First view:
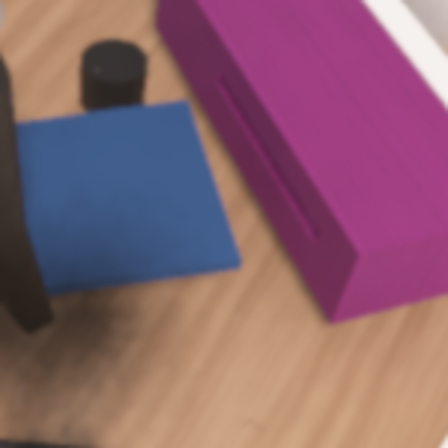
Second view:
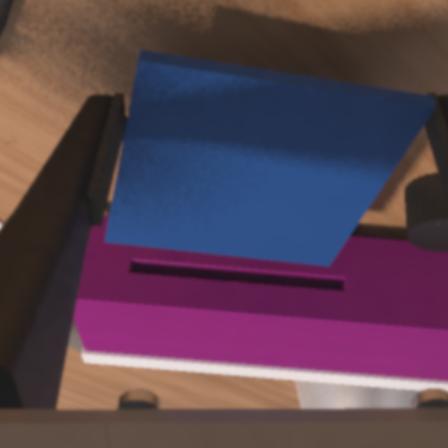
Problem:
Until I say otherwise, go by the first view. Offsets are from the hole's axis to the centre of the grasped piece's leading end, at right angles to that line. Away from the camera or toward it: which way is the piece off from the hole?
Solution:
toward
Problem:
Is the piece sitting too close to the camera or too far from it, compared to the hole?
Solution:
Too close
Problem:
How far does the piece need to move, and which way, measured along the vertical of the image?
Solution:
3 mm toward the top
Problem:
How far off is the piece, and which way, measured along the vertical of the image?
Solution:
3 mm toward the bottom
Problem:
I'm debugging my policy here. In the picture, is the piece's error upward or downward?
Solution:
Downward
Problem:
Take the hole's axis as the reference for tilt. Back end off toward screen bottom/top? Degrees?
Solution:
Toward screen top, 5°
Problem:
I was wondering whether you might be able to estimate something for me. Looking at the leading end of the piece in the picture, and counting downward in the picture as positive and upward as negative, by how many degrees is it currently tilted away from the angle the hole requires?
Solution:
+5°
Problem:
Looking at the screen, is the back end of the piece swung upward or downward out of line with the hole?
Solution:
upward
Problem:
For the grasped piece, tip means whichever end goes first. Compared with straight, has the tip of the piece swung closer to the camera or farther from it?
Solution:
closer
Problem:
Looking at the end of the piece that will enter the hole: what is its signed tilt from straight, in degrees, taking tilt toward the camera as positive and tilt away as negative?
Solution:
9°
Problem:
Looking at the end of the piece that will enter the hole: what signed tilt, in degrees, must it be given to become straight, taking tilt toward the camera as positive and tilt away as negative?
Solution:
-9°
